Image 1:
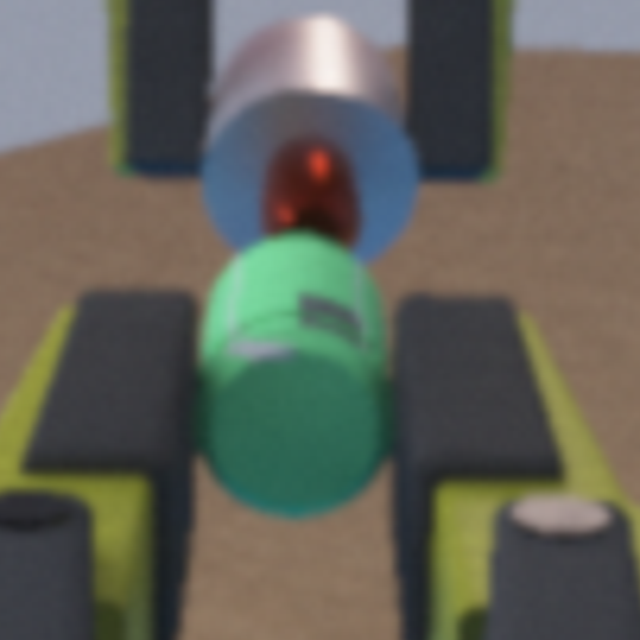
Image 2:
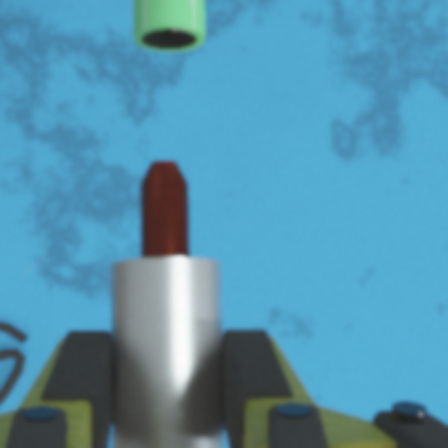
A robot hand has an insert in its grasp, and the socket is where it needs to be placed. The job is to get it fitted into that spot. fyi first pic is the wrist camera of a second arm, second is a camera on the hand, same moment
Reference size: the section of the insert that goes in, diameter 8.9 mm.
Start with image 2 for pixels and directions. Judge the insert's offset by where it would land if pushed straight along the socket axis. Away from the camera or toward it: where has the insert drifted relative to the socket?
Toward it
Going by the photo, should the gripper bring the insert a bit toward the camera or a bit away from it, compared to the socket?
A bit away from the camera, 1 mm.
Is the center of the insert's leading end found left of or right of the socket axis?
left
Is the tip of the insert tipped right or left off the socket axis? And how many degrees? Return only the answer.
left, 1°
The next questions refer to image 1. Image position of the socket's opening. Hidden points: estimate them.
[296, 323]
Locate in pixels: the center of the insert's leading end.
[312, 233]
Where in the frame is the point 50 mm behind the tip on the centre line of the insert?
[307, 113]
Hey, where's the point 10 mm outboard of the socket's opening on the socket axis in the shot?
[297, 287]
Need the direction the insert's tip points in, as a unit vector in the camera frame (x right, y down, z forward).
[0.01, 0.24, -0.97]
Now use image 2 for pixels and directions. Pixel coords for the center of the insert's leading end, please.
[163, 163]
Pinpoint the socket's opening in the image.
[169, 39]
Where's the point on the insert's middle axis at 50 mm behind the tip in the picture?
[169, 443]
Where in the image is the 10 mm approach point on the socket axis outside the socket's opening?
[169, 92]
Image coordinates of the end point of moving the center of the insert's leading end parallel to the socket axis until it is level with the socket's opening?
[162, 37]
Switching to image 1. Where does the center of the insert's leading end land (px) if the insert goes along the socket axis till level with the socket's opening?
[312, 311]
